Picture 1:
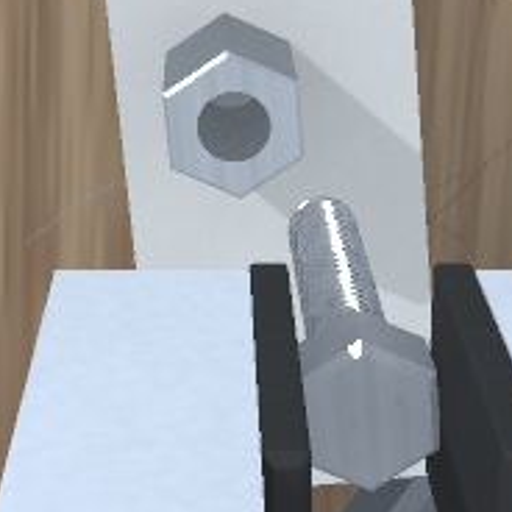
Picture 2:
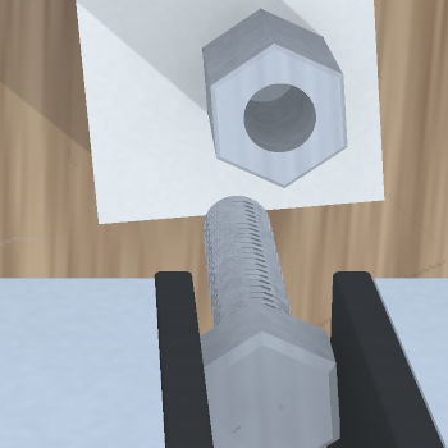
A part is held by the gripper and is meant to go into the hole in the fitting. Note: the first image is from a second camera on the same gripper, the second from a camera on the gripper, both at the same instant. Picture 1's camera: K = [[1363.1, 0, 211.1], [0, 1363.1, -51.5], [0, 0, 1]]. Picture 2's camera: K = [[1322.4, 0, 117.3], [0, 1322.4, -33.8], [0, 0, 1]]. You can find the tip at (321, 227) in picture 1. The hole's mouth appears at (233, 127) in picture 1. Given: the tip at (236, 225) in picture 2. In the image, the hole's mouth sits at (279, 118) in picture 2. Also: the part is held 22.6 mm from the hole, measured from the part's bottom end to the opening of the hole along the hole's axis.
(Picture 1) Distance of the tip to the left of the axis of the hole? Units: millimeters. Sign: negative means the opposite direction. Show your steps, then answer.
Tip at (321, 227), hole at (233, 127)
Gap along the axis ≈ 22.6 mm
Pushed straight in, it lands at (299, 120)
Its miss has a component of 65.6 px to the right
Scale that way ≈ 11.47 px/mm
Offset = 65.6 / 11.47 = 5.7 mm
So: -5.7

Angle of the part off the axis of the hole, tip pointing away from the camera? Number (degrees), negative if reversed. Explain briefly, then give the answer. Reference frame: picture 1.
Tip at (321, 227)
20 mm back along its center line: (356, 372)
If it were straight, that would be at (352, 372)
The difference has a component of 0.5 px further from the camera
At about 16.05 px/mm, that's 0.5 / 16.05 = 0.0 mm
Its back end leans asin(0.0 / 20) = 0° that way
So: 0

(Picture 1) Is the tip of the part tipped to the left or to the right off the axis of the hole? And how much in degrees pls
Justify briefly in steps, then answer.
Tip at (321, 227)
20 mm back along its center line: (356, 372)
If it were straight, that would be at (352, 372)
The difference has a component of 3.4 px to the right
At about 17.67 px/mm, that's 3.4 / 17.67 = 0.2 mm
Its back end leans asin(0.2 / 20) = 1° that way, so its tip points to the left
So: left, 1°
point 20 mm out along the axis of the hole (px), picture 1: (240, 220)
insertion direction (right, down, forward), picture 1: [-0.01, -0.21, 0.98]
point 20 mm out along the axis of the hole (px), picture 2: (309, 204)
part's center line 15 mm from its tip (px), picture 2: (253, 323)
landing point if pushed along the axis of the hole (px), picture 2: (216, 124)

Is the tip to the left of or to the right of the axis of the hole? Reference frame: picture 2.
left

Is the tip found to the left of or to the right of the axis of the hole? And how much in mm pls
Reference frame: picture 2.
left, 5.6 mm
